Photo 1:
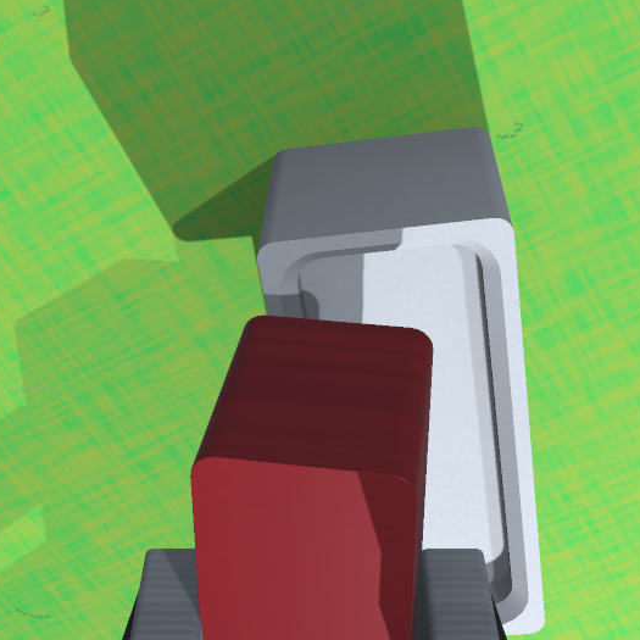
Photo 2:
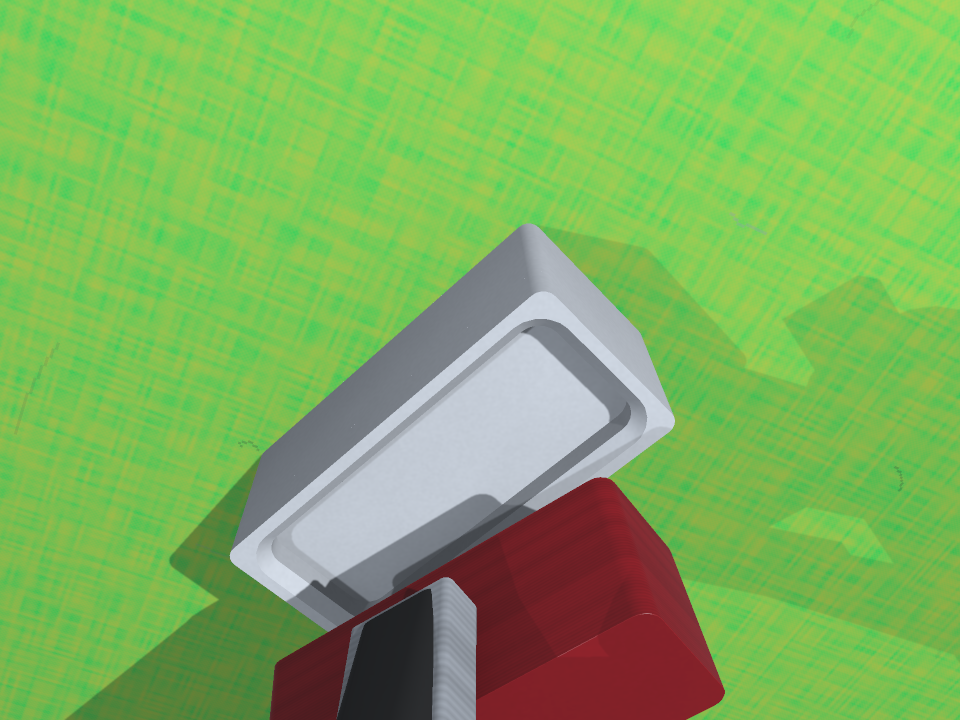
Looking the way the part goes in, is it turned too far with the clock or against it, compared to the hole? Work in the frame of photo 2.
With it
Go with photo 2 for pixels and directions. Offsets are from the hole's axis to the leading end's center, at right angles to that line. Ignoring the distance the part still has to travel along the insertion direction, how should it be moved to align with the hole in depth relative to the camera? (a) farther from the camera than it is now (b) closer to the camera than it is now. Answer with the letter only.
b
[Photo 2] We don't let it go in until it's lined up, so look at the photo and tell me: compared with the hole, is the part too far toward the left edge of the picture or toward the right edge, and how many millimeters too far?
Toward the right edge, 3.5 mm
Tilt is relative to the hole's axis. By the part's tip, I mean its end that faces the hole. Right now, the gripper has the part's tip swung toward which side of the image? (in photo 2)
Left
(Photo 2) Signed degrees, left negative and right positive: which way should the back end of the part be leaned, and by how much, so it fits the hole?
-4.6°
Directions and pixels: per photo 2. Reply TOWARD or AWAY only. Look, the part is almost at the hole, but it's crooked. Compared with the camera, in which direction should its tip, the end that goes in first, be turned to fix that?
AWAY
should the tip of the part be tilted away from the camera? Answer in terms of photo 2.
yes
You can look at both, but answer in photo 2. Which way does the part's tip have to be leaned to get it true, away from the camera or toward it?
Away
